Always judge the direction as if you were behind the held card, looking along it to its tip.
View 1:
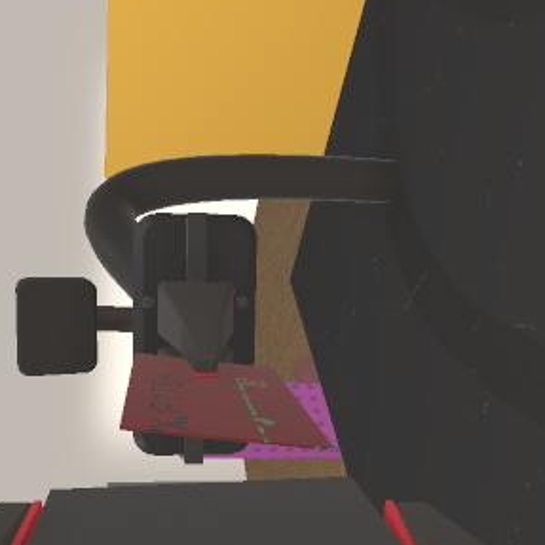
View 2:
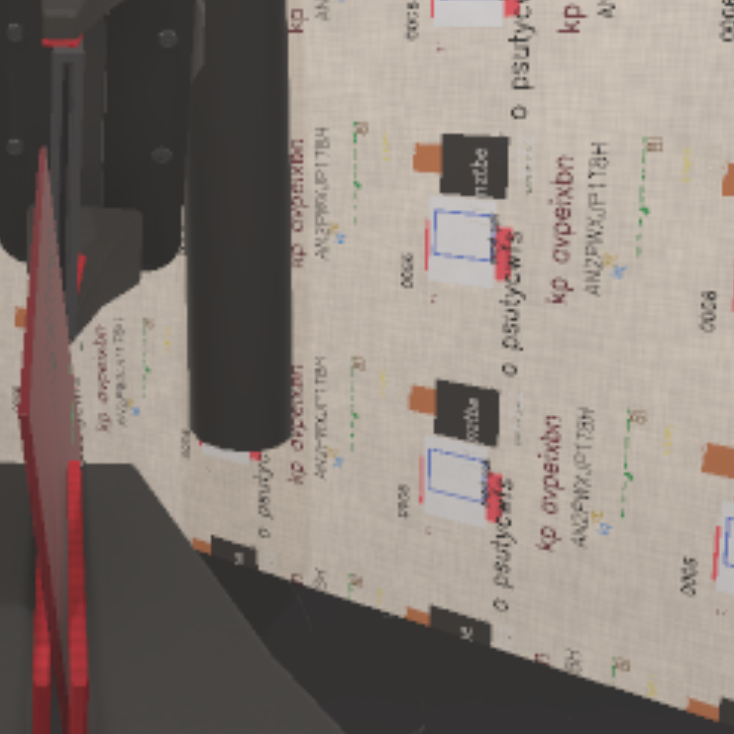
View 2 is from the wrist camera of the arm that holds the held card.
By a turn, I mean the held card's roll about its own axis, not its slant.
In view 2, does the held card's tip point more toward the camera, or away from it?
away
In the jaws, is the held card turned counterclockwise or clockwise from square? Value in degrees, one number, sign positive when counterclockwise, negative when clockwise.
+7
